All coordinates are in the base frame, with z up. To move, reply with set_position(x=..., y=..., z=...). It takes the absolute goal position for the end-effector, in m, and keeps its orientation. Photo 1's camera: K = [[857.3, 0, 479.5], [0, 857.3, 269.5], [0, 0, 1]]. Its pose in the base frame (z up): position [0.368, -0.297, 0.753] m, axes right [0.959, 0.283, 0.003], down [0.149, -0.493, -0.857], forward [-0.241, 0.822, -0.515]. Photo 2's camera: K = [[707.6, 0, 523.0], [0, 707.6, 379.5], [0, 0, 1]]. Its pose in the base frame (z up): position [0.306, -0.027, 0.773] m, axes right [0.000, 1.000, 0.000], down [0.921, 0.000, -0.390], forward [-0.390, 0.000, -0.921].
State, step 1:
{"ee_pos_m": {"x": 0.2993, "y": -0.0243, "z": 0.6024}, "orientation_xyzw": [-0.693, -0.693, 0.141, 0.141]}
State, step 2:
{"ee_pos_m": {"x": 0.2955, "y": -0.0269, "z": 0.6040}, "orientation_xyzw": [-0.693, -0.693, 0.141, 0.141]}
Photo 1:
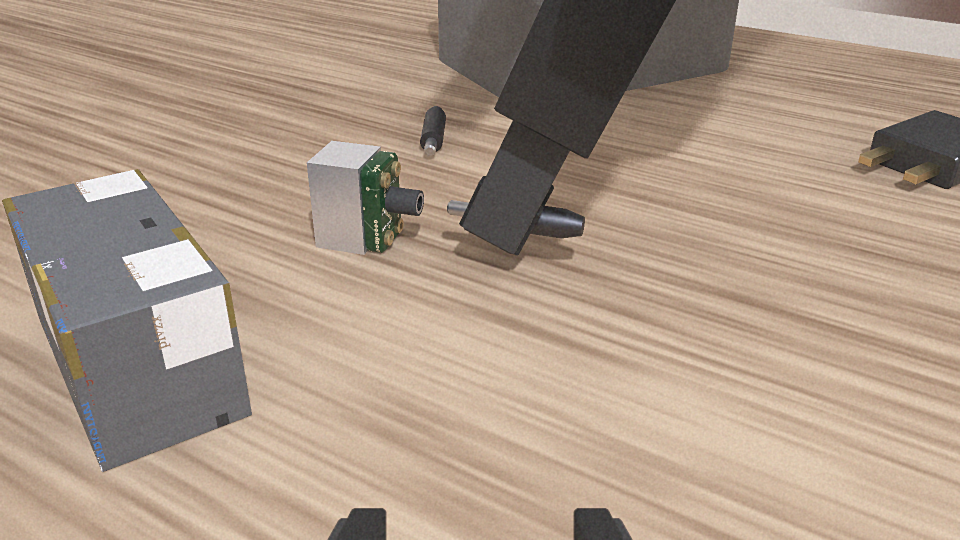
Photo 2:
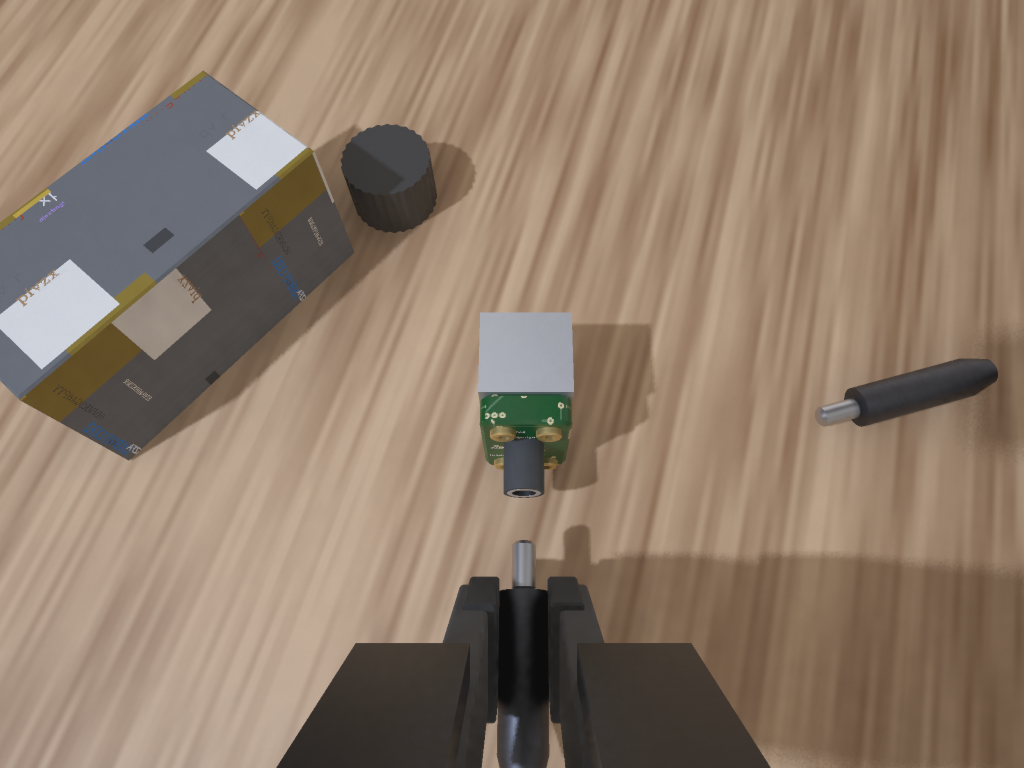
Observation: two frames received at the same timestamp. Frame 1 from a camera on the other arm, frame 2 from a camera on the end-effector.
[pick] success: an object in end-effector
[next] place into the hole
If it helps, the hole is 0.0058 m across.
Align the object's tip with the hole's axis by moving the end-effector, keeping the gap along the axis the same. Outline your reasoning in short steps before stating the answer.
Now at {"x": 0.2955, "y": -0.0269, "z": 0.6040}
Move by {"x": 0.0000, "y": 0.0000, "z": -0.0001}
x: 0.2955 + 0.0000 = 0.2955
y: -0.0269 + 0.0000 = -0.0269
z: 0.6040 - 0.0001 = 0.6039
Answer: set_position(x=0.2955, y=-0.0269, z=0.6039)

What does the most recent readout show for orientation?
[-0.693, -0.693, 0.141, 0.141]

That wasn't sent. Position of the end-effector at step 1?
{"x": 0.2993, "y": -0.0243, "z": 0.6024}
